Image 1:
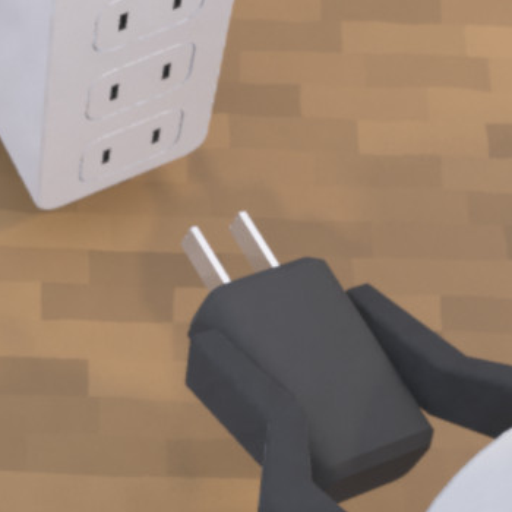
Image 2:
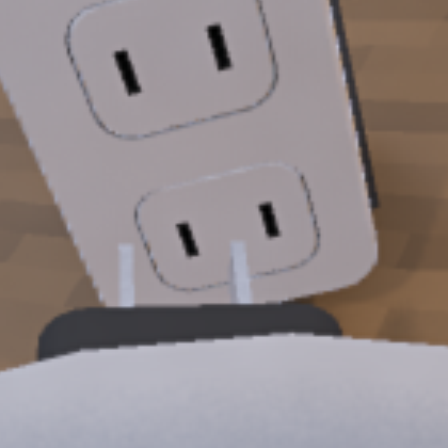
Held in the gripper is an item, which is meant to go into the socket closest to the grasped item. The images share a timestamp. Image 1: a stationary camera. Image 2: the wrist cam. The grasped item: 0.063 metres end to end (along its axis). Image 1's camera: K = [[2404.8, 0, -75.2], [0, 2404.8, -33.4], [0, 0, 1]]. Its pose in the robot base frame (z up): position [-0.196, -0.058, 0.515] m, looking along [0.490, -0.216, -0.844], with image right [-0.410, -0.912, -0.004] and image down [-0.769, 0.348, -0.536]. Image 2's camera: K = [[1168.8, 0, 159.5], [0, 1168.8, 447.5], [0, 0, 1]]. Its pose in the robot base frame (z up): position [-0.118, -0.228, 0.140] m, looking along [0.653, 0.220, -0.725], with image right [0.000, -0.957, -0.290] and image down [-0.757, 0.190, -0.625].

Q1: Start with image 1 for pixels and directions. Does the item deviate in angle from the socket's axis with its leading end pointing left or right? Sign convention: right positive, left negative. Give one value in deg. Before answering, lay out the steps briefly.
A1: Leading end at [212, 226]
50 mm back along its center line: [336, 426]
If it were straight, that would be at [328, 430]
The difference has a component of 8.9 px right
At about 4.96 px/mm, that's 8.9 / 4.96 = 1.8 mm
Its back end leans asin(1.8 / 50) = 2° that way, so its leading end points left
So: -2
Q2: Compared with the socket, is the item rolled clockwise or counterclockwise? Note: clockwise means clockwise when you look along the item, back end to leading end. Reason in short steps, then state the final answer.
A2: Across its leading end, its midline runs from [184, 235] to [238, 218]
Matched to the socket, that would run from [182, 240] to [241, 213]
So it's rolled about 17° clockwise
So: clockwise
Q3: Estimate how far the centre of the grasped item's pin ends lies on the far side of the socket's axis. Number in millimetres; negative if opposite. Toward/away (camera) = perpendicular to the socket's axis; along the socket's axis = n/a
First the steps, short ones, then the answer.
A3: Image 1: leading end at [212, 226], socket at [140, 81]
Image 2: leading end at [181, 262], socket at [172, 60]
Let g be the gap along the axis, d the offset away from image 1's camera, and s the offset to the right in image 1
s ≈ -2.1 mm
In image 1 it looks 34.1 mm out along the axis: 0.91 g + 0.41 d = 34.1
In image 2 it looks 0.6 mm across the axis (right is positive): 0.55 d + 0.83 s = 0.6
Solving: g = 35.6 mm, d = 4.3 mm
So: 4.3
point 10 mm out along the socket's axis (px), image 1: [161, 118]
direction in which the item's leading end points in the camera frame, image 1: [-0.44, -0.76, 0.48]
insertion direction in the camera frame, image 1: [-0.41, -0.77, 0.49]
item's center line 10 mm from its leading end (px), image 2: [185, 320]
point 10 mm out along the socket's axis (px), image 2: [173, 102]
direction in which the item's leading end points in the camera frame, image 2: [-0.04, -0.75, 0.66]
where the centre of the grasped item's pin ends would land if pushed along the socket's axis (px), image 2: [178, 91]
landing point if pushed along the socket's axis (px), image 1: [136, 93]
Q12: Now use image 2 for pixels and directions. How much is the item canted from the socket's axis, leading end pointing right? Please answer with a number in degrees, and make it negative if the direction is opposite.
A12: -2
